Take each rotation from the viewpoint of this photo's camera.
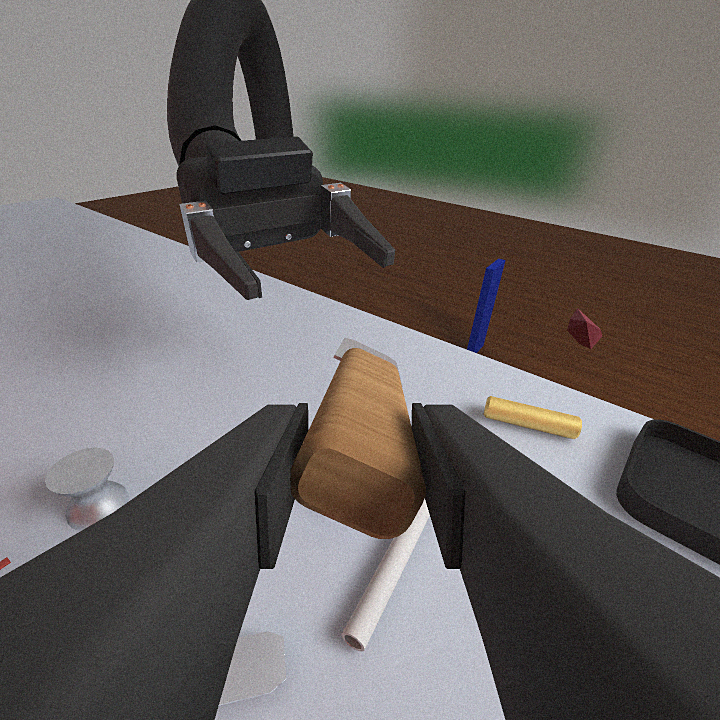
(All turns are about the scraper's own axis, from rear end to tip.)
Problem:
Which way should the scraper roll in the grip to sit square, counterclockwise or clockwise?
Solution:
counterclockwise
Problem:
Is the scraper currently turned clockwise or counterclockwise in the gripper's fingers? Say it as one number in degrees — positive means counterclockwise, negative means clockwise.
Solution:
-25
